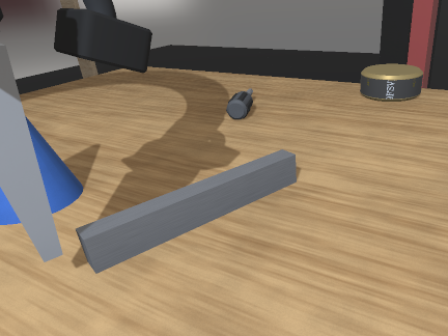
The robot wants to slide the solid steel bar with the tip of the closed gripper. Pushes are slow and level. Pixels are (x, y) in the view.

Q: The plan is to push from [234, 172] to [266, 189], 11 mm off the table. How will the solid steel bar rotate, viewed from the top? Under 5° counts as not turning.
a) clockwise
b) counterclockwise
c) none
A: a
